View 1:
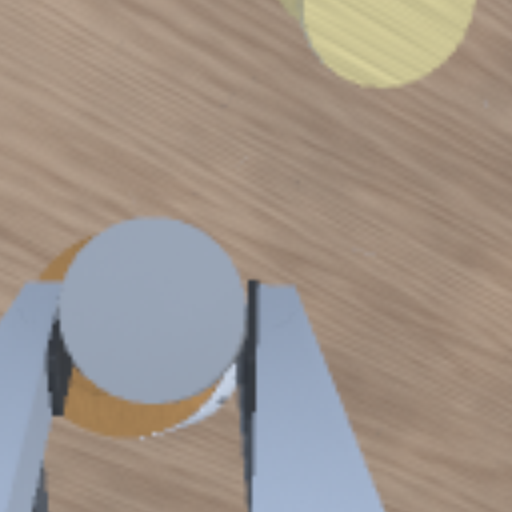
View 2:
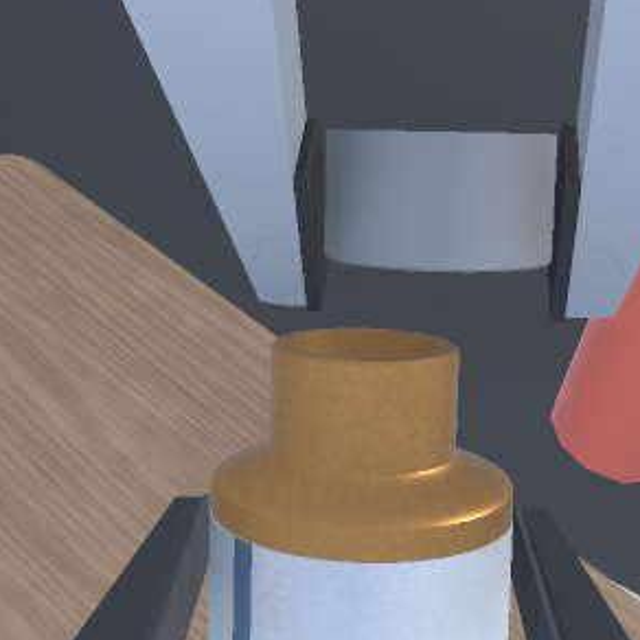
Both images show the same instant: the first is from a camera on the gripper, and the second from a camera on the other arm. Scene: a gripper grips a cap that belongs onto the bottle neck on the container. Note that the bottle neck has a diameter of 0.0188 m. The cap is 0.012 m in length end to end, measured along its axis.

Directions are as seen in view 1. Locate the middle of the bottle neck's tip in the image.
(116,328)
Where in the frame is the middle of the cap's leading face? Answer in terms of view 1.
(161,316)
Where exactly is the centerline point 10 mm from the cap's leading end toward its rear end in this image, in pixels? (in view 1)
(154,311)
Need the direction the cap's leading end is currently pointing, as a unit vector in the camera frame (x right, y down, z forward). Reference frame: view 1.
[-0.02, 0.04, 1.00]
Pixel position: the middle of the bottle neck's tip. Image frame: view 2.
(364,343)
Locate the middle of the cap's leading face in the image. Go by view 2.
(436,258)
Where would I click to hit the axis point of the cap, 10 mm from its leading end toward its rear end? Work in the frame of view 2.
(439,157)
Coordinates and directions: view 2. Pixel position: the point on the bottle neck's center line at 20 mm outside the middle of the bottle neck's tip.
(370,141)
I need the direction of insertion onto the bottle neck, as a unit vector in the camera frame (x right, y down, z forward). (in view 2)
[-0.02, 0.99, 0.11]
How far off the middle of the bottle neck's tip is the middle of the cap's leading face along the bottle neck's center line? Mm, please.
8.6 mm
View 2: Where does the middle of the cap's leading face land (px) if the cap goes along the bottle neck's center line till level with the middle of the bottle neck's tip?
(433,344)
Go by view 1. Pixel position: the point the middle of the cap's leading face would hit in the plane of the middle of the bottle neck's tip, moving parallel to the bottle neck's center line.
(166,320)
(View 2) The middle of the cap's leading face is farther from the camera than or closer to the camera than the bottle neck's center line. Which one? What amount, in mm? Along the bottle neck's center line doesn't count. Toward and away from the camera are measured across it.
farther, 0.8 mm
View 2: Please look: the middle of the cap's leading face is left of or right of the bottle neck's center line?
right
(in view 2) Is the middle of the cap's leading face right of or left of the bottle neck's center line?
right
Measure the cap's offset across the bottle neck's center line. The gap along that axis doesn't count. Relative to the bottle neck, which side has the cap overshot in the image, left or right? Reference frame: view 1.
Right
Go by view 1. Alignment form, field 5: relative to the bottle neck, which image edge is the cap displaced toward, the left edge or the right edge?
Right edge
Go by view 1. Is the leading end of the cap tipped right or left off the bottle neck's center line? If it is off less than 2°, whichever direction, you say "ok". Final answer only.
ok
